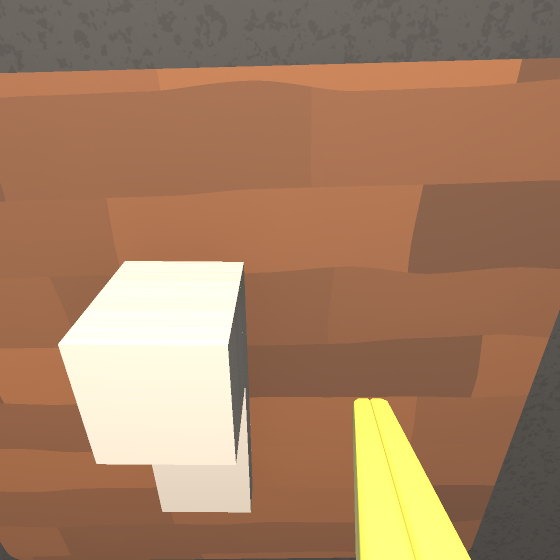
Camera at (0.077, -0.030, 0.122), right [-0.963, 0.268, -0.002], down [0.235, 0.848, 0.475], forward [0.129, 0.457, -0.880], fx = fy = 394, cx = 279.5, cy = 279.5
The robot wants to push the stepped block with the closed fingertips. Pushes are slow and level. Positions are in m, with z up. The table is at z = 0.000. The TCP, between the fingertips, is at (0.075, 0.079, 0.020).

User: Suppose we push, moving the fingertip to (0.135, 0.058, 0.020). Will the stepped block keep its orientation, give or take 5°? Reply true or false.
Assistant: true

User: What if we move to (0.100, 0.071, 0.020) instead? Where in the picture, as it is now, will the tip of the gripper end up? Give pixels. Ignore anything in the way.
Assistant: (295, 401)

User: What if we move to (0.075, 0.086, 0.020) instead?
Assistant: (372, 418)

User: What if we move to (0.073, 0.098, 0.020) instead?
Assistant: (382, 438)

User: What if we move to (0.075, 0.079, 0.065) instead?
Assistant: (404, 538)

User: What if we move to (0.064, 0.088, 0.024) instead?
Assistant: (406, 424)

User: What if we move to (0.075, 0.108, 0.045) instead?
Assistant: (398, 521)
